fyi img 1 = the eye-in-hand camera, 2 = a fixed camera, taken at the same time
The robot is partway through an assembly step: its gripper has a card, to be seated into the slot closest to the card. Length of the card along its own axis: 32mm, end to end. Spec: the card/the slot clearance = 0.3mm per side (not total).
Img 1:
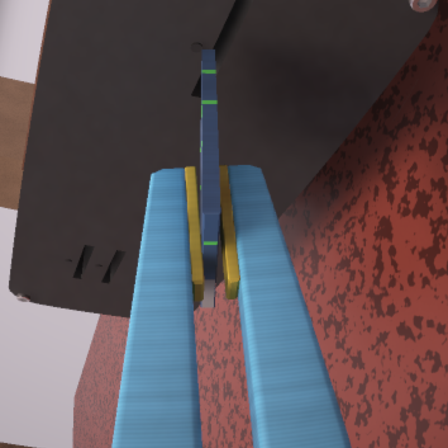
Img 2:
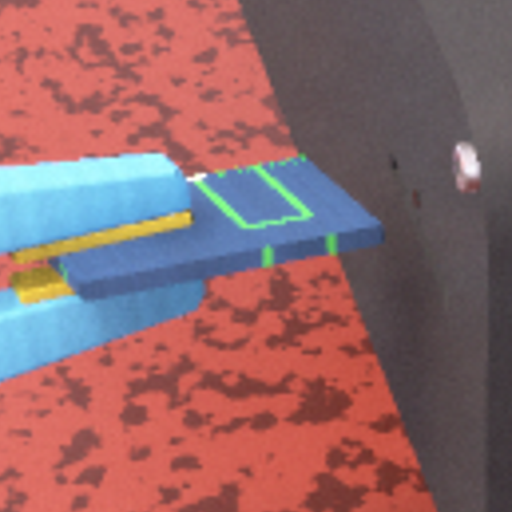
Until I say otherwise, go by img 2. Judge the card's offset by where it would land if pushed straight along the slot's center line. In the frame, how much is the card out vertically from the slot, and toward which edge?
4 mm, toward the top edge

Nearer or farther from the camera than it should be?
farther

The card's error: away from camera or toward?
Away from the camera.

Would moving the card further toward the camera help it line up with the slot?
Yes

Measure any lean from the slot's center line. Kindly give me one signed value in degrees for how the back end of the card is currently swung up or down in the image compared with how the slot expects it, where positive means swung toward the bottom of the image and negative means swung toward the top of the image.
+2°

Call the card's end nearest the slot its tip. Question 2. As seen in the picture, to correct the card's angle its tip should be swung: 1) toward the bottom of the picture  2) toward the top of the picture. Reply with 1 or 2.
1

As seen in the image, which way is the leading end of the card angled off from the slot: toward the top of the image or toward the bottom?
top

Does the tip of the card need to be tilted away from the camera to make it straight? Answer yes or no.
no

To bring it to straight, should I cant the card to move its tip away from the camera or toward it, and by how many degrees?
Tip toward the camera, 7°

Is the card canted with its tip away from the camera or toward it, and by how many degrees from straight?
Tip away from the camera, 7°
